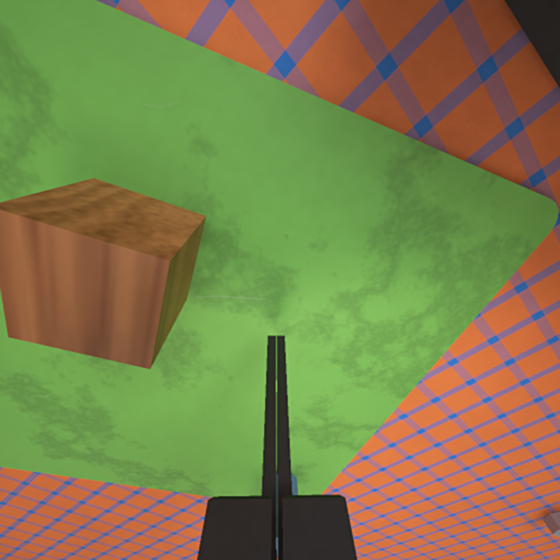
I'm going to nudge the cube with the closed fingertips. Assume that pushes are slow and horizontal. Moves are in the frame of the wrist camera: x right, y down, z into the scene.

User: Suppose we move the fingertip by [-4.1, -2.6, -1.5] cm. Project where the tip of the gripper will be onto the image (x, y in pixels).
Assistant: [161, 281]

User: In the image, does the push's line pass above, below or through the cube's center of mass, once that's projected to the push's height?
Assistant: Through it

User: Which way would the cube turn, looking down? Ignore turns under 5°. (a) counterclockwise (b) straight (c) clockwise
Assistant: b
